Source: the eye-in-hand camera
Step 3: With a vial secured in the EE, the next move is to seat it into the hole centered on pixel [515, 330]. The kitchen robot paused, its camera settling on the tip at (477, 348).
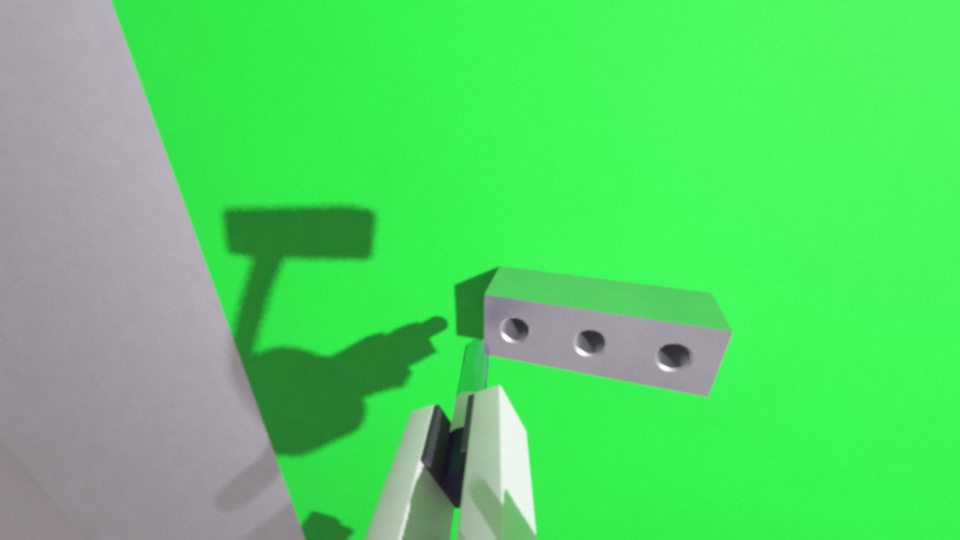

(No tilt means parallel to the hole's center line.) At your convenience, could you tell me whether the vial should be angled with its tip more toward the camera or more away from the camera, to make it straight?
Toward

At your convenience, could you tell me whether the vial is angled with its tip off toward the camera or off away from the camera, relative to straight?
Away

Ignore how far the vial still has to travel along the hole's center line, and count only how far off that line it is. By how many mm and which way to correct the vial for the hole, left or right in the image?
11.7 mm right

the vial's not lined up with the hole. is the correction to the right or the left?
to the right

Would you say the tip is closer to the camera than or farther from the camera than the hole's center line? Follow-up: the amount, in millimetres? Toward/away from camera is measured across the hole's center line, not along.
Farther, 7.2 mm

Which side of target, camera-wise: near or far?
Far.
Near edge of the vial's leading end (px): (480, 340)
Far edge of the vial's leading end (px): (474, 357)
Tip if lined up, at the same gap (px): (509, 347)
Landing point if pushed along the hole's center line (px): (485, 332)
